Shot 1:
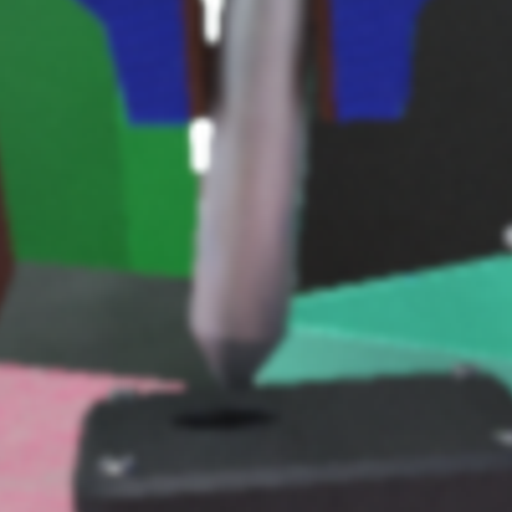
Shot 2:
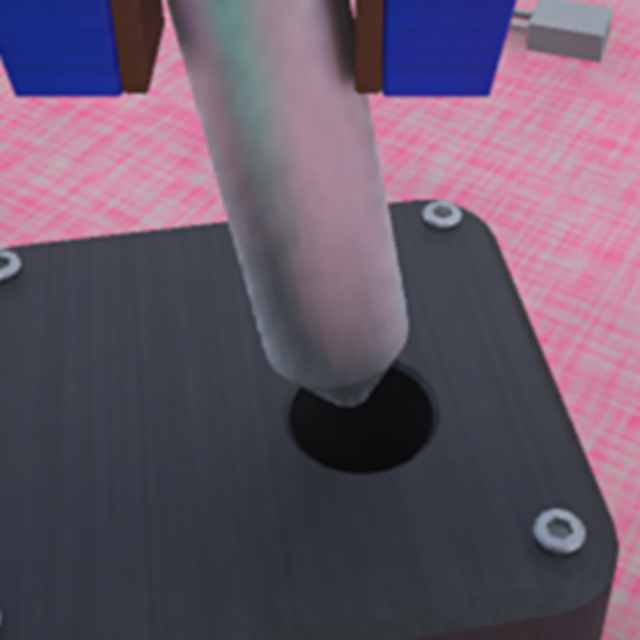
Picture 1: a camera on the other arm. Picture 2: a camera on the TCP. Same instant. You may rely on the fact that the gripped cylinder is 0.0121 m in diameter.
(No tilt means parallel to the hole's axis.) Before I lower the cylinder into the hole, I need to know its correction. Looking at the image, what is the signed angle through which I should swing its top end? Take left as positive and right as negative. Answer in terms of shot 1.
9°
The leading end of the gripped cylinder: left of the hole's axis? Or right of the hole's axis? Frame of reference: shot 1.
right
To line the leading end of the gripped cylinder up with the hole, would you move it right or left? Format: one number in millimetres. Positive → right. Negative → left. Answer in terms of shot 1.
-1
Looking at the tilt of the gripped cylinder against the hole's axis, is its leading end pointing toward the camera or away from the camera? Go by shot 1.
away
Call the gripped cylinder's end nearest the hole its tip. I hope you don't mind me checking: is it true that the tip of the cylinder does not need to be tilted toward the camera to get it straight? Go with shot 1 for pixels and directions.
No
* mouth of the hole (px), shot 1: (227, 417)
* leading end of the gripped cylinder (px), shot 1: (235, 386)
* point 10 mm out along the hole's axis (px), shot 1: (221, 338)
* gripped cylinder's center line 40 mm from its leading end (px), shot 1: (263, 61)
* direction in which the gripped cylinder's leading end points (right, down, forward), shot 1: [-0.12, 0.96, 0.26]
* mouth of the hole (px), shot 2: (361, 410)
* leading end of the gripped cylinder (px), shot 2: (349, 390)
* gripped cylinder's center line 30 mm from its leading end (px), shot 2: (284, 106)
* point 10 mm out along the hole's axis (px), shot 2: (361, 329)
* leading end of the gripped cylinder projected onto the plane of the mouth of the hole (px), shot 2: (349, 419)
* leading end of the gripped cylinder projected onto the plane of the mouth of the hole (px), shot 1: (237, 415)
